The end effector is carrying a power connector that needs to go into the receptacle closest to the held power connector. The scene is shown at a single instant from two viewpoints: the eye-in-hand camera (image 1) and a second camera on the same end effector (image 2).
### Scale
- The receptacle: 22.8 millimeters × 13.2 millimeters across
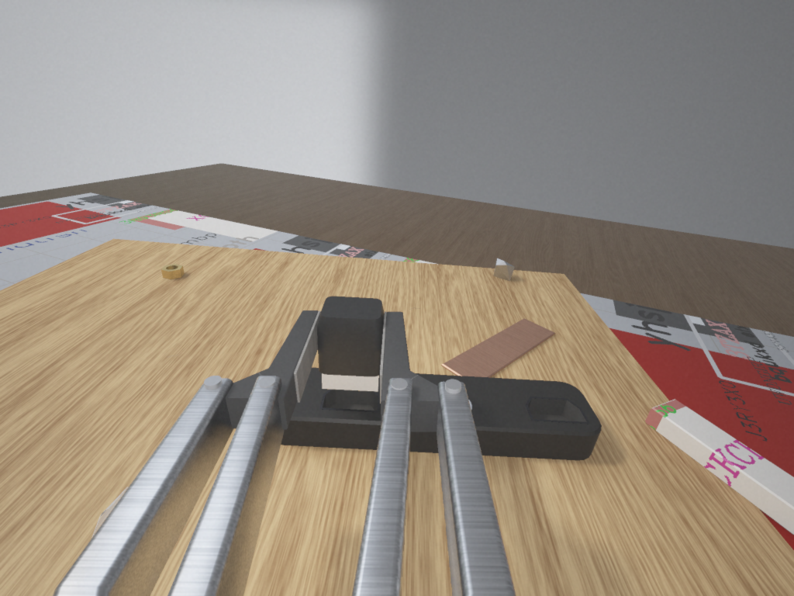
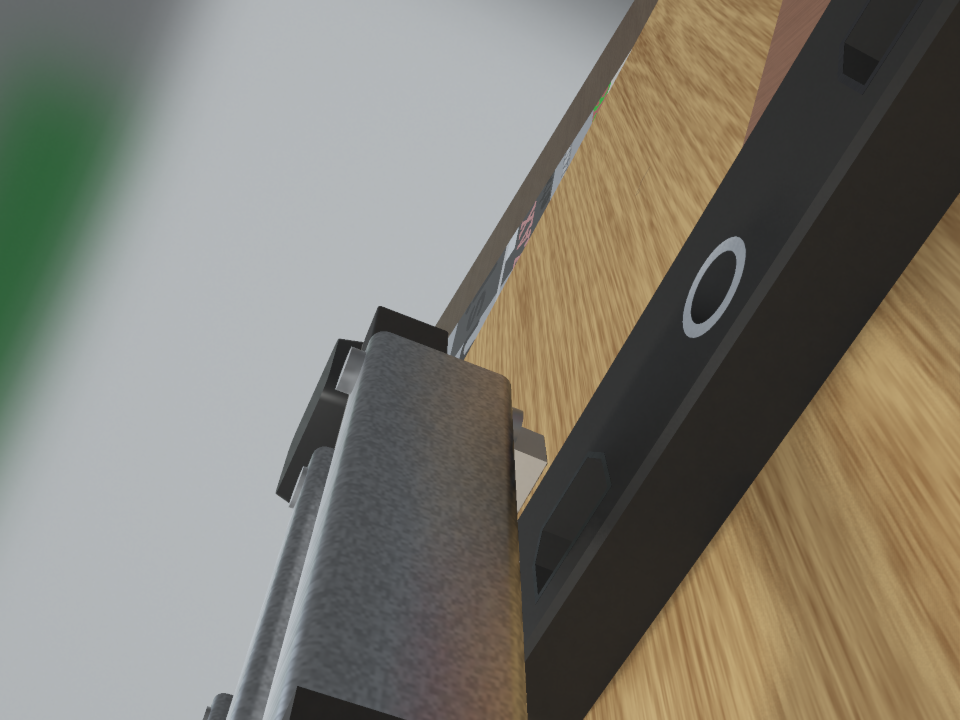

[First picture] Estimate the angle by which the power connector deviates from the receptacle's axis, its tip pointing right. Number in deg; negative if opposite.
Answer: 0
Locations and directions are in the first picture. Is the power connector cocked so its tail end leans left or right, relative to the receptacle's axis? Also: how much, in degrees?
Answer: 0 degrees
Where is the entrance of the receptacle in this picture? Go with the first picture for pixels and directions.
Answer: (351, 398)
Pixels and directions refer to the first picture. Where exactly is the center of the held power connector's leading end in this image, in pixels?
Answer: (351, 380)
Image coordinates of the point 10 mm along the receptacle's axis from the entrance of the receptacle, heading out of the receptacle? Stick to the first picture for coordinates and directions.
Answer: (351, 379)
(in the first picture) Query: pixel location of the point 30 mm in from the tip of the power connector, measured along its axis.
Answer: (352, 318)
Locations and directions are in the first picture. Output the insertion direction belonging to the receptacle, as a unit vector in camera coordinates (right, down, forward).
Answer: [-0.06, 0.89, 0.45]
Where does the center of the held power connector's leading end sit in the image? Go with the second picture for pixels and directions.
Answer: (513, 495)
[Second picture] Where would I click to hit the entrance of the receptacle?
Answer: (568, 517)
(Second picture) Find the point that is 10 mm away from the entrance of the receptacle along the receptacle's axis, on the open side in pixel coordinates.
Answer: (512, 495)
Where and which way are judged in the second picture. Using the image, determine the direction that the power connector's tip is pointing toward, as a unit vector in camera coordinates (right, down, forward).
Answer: [0.90, 0.38, 0.20]
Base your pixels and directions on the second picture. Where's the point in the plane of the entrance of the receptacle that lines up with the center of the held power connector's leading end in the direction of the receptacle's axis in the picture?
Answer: (568, 517)
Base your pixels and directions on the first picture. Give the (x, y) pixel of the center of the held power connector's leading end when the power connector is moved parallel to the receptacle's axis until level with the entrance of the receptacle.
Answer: (351, 398)
